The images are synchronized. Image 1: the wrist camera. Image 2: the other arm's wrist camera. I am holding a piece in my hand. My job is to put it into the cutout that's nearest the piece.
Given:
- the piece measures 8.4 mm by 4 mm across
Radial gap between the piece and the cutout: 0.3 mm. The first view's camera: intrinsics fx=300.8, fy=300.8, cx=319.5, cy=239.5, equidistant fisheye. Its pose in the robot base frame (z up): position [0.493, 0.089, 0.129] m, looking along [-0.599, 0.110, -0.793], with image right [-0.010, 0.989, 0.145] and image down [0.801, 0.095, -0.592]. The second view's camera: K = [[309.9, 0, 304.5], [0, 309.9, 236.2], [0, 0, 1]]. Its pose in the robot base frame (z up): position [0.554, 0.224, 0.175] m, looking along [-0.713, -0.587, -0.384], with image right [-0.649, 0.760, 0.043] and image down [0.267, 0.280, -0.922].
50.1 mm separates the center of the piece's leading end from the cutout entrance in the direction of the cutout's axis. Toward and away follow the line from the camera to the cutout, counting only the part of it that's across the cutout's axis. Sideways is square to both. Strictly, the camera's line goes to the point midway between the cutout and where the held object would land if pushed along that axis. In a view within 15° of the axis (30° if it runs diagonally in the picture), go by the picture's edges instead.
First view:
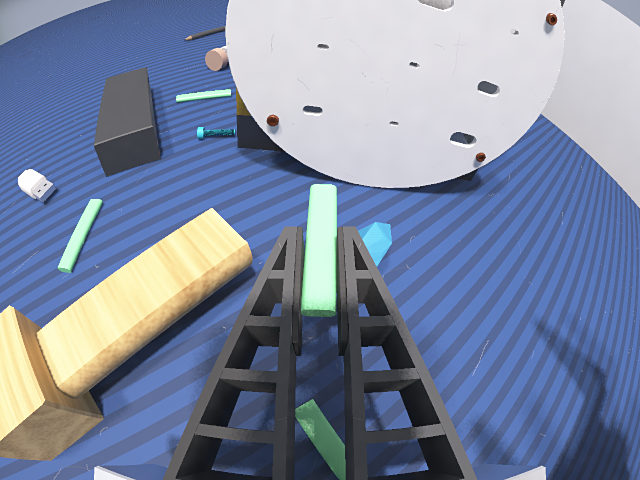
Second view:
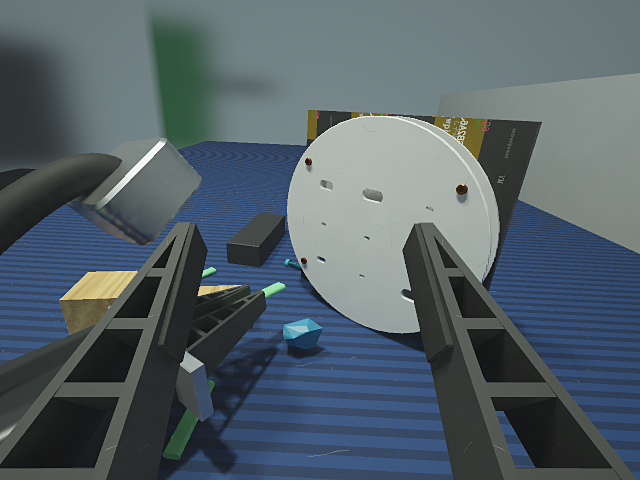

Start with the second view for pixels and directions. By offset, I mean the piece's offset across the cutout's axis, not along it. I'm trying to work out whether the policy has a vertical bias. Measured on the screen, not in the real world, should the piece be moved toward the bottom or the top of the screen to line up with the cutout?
Top
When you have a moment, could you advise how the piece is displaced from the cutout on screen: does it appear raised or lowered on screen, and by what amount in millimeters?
Lowered, 3.2 mm
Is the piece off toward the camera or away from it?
toward
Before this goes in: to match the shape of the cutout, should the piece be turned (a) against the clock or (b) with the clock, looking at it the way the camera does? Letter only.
b
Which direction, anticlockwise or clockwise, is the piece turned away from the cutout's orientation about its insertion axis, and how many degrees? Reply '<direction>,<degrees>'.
anticlockwise,8
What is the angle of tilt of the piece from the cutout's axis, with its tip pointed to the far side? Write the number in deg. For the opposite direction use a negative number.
-1
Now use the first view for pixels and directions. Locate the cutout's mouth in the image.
[312, 110]
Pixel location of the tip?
[323, 189]
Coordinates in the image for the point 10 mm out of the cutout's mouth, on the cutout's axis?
[312, 121]
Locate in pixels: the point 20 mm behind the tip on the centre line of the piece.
[321, 238]
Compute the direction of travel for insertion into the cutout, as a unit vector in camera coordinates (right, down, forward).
[0.01, -0.80, 0.60]
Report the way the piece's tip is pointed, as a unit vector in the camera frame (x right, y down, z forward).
[0.04, -0.79, 0.61]
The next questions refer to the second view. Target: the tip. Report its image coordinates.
[281, 285]
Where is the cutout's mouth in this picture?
[321, 259]
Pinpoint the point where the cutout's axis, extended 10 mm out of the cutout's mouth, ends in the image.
[313, 263]
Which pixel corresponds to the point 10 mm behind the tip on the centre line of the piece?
[270, 291]
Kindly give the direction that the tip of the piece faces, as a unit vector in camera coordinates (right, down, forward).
[0.67, -0.24, 0.70]
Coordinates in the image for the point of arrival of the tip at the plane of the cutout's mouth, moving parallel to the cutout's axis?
[325, 261]
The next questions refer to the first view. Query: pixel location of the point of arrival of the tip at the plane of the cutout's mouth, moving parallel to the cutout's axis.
[323, 112]
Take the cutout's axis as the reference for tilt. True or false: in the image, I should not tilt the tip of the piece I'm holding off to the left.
False
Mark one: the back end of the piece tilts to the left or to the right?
left
